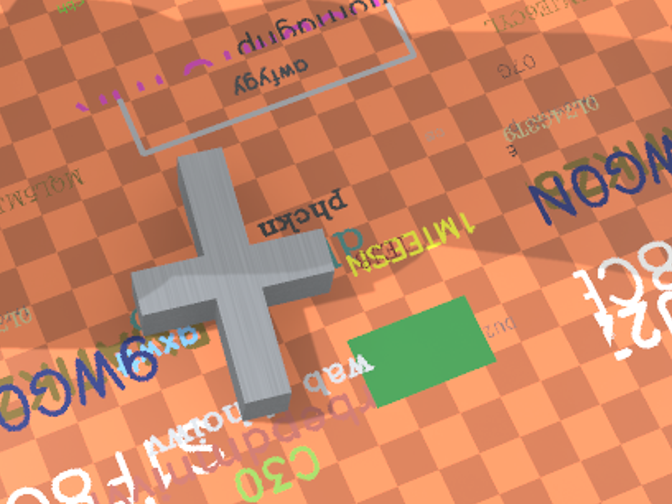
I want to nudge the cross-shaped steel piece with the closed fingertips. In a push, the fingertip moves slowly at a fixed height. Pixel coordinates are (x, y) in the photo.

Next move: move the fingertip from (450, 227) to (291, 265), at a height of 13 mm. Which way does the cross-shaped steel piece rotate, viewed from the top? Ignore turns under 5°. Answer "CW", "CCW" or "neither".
neither
